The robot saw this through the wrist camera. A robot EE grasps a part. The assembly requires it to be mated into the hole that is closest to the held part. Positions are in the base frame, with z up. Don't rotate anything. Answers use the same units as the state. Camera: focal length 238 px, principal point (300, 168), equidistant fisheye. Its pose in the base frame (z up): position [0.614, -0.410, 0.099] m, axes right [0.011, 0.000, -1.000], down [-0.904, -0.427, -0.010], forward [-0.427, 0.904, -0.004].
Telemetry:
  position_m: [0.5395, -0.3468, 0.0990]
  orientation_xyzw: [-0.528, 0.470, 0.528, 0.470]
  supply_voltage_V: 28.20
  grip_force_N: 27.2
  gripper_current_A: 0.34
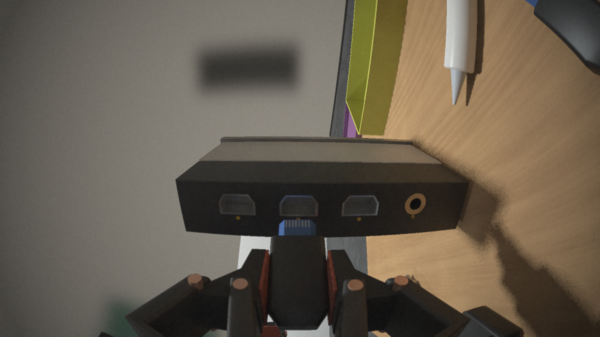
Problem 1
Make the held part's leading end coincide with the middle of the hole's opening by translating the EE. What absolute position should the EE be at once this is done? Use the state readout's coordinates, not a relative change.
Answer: [0.5421, -0.3353, 0.0985]
